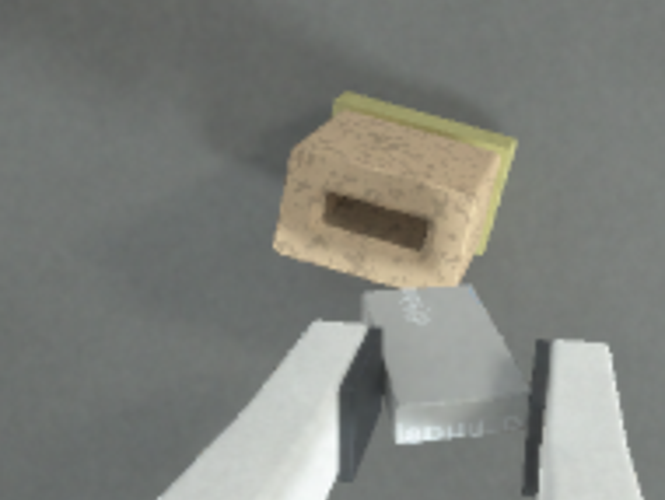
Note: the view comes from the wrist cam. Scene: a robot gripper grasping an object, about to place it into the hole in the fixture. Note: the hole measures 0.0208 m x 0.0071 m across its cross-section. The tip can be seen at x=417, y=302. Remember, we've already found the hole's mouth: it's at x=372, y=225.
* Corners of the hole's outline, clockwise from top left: x=324, y=194, x=427, y=223, x=420, y=256, x=317, y=227
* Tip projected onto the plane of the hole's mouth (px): x=434, y=272
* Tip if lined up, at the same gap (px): x=350, y=252

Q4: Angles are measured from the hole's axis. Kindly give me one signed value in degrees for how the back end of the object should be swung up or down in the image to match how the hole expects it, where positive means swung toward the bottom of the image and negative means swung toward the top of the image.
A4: +2°

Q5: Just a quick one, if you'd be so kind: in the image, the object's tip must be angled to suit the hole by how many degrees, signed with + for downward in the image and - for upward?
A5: -2°

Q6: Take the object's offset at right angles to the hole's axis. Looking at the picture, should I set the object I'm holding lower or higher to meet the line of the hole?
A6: higher

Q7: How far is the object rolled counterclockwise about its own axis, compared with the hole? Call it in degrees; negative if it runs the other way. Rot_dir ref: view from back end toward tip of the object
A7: 10

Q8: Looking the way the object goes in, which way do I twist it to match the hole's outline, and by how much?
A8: Clockwise, 10°

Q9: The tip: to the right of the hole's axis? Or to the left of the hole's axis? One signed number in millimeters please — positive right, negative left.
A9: 12

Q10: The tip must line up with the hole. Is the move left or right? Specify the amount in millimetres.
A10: 12 mm left

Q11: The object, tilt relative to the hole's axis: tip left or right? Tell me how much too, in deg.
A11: 24° left

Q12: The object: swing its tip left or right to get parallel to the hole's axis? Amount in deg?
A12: 24° right
